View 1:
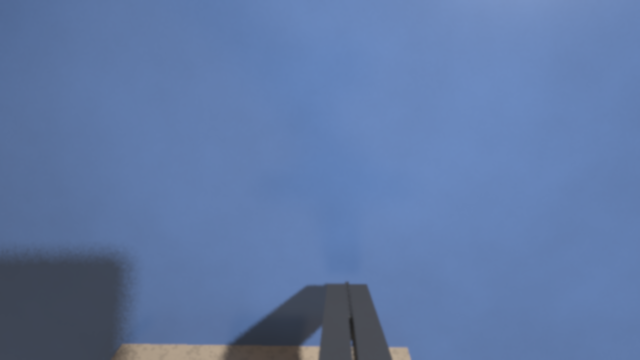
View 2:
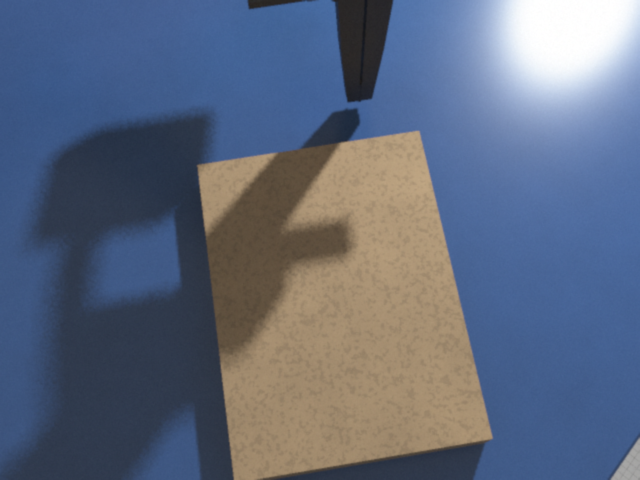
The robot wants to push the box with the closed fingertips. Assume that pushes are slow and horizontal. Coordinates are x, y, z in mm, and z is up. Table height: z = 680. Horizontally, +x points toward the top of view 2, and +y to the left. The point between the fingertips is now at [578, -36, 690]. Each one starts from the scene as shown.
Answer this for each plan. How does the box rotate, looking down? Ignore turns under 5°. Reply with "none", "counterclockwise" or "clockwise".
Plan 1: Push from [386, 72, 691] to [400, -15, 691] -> counterclockwise
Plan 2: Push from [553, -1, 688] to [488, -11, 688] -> none
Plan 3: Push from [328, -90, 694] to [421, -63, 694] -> counterclockwise
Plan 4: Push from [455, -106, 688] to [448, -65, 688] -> none
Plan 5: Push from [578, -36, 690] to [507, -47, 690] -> clockwise
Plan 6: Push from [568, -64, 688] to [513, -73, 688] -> clockwise
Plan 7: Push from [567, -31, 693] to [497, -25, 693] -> none
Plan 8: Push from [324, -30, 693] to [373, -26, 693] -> none
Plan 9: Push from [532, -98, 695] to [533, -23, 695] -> counterclockwise
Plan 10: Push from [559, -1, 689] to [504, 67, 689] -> counterclockwise
